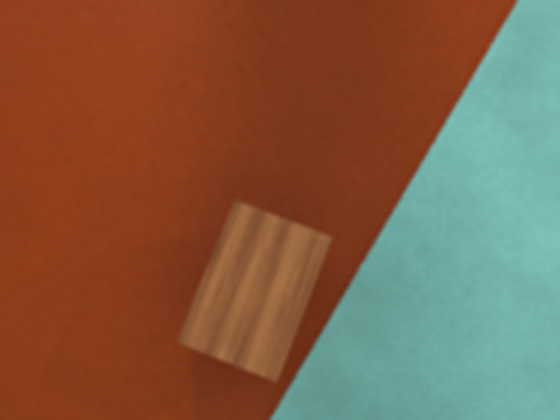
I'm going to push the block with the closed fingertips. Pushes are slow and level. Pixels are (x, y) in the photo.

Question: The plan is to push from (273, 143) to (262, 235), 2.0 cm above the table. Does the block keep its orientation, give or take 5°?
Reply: Yes
